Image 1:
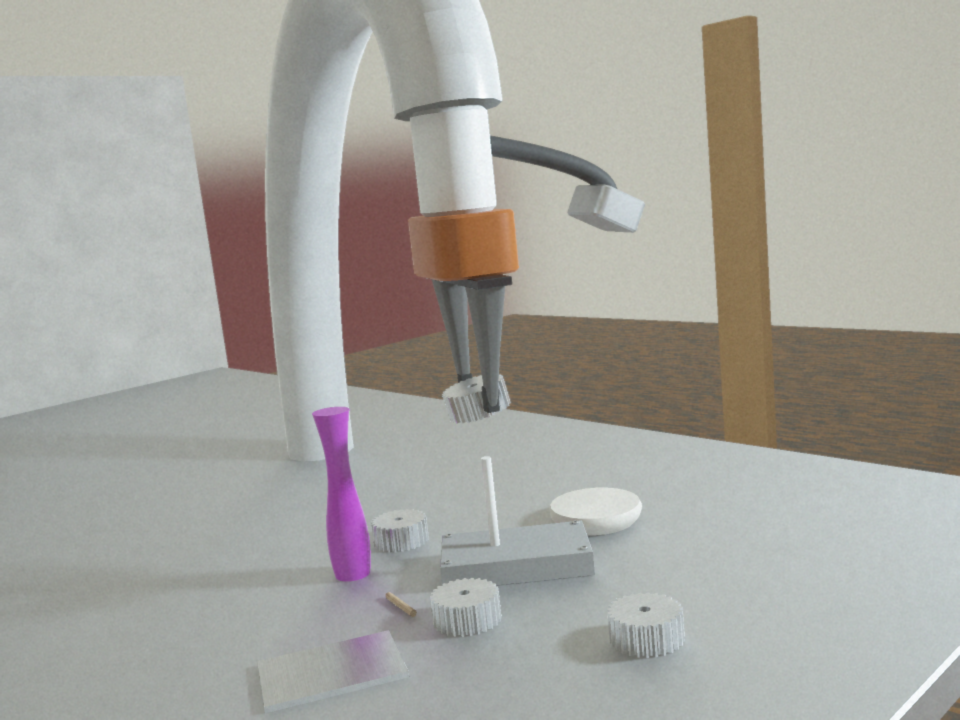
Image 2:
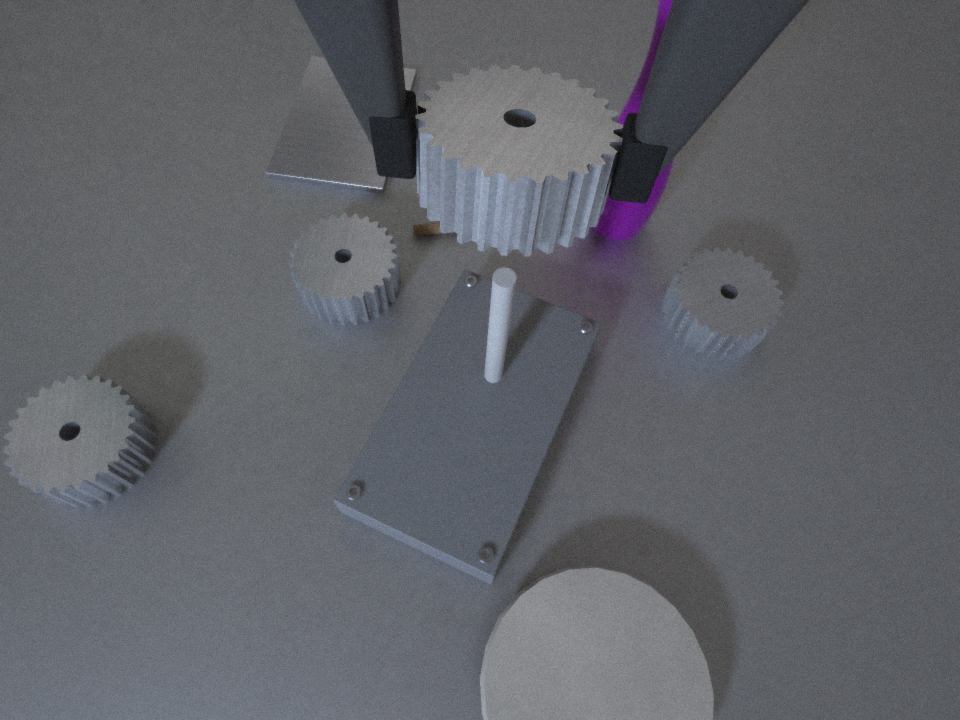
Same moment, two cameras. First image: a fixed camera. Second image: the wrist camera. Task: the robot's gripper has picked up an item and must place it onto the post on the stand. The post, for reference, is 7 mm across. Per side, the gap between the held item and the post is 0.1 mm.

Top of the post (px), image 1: (485, 457)
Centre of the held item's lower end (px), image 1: (480, 410)
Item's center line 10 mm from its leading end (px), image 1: (476, 397)
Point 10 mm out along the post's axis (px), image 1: (484, 444)
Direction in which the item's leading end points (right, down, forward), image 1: [0.29, 0.93, 0.23]
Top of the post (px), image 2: (504, 277)
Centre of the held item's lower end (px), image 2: (510, 191)
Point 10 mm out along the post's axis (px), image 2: (506, 257)
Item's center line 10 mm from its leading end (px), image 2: (515, 156)
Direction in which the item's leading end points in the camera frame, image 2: [-0.06, 0.61, 0.79]
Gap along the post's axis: 36.0 mm
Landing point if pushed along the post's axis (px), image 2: (501, 275)
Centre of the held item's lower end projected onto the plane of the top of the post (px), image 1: (485, 458)
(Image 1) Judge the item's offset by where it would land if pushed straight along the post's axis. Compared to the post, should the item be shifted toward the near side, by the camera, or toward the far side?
Toward the far side, 1.0 mm.
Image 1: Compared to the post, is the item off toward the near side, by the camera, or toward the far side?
Toward the near side, 1.0 mm.
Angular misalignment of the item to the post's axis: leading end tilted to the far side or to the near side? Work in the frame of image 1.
Far side
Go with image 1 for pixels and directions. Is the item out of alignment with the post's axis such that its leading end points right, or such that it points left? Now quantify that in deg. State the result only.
11° right
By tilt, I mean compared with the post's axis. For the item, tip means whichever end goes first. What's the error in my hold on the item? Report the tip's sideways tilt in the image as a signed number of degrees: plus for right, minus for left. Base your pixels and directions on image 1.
11°
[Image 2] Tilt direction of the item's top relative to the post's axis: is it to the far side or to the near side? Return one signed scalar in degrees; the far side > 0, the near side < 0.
11
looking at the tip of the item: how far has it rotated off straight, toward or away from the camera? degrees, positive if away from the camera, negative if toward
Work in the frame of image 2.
-11°
